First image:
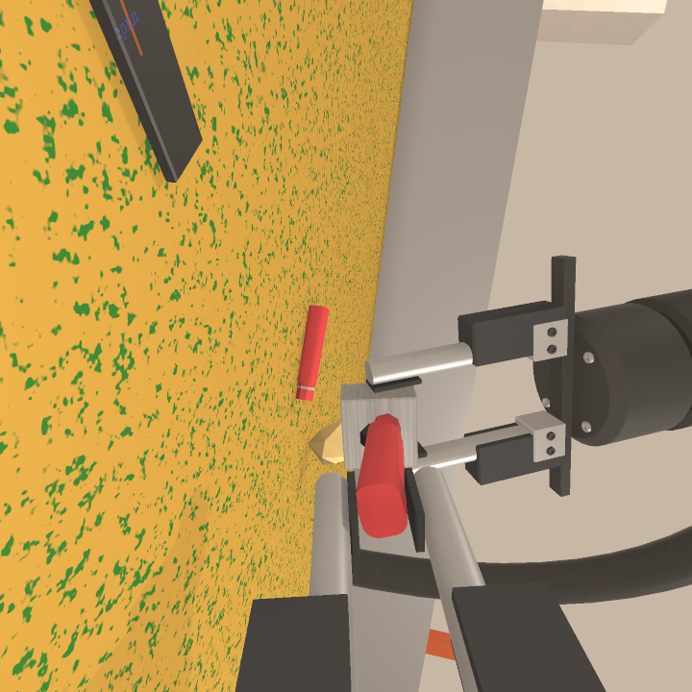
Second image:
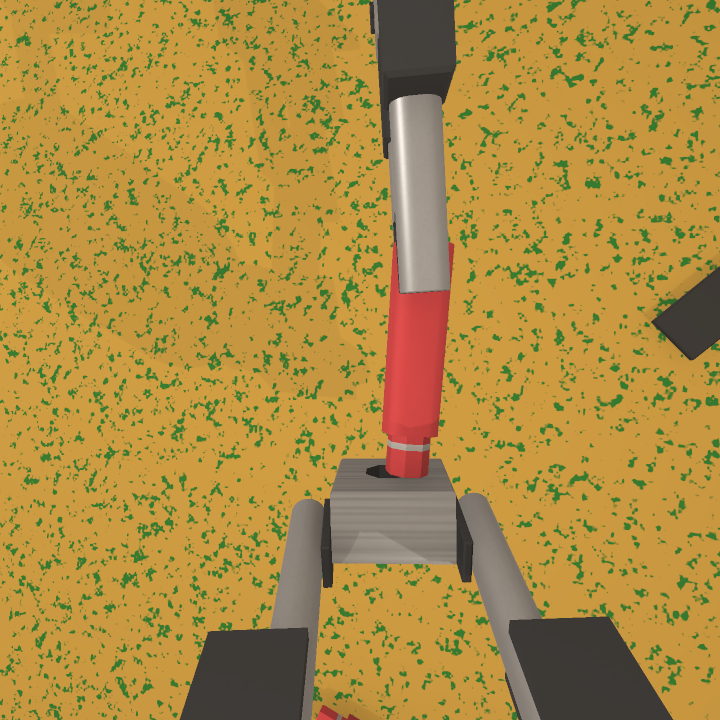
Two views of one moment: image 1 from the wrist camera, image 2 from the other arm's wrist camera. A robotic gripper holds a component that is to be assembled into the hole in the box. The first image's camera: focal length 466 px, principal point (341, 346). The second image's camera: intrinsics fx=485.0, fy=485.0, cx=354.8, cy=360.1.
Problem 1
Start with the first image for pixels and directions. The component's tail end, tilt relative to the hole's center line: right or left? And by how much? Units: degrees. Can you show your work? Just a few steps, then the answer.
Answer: Tip at (386, 426)
50 mm back along its center line: (382, 485)
If it were straight, that would be at (396, 497)
The difference has a component of 12.4 px left
At about 3.2 px/mm, that's 12.4 / 3.2 = 3.9 mm
Its tail end leans asin(3.9 / 50) = 4° that way, so its tip points right
Answer: Left, 4°
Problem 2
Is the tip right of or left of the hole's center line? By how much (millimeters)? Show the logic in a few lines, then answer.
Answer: Tip at (386, 426), hole at (375, 437)
Gap along the axis ≈ 0.9 mm
Pushed straight in, it lands at (386, 425)
Its miss has a component of 12.0 px right
Scale that way ≈ 2.39 px/mm
Offset = 12.0 / 2.39 = 5.0 mm
Answer: Right, 5.0 mm
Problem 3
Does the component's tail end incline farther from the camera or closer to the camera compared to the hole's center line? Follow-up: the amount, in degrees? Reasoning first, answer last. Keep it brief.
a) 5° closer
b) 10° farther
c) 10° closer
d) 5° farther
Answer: If it were straight, the component would be seen about 26° from end-on
It's seen about 21° from end-on
Its tail end leans 26 - 21 = 5° closer to the camera, so its tip points farther from the camera
Answer: a
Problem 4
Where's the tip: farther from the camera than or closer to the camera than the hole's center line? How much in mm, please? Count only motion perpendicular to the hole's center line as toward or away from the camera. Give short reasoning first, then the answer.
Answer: The first image: tip at (386, 426), hole at (375, 437)
The second image: tip at (406, 473), hole at (388, 471)
Let g be the gap along the axis, d the offset away from the first image's camera, and s the offset to the right in the first image
s ≈ 5.0 mm
In the first image it looks -4.0 mm out along the axis: 0.46 g + 0.89 d - 0.02 s = -4.0
In the second image it looks -0.6 mm out along the axis: 0.95 g - 0.02 d - 0.3 s = -0.6
Solving: g = 0.8 mm, d = -4.8 mm
Answer: Closer, 4.8 mm
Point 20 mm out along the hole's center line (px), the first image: (377, 461)
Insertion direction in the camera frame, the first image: [0.03, -0.28, 0.96]
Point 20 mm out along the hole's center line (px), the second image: (387, 403)
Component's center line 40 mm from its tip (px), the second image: (416, 332)
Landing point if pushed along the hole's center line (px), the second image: (406, 476)
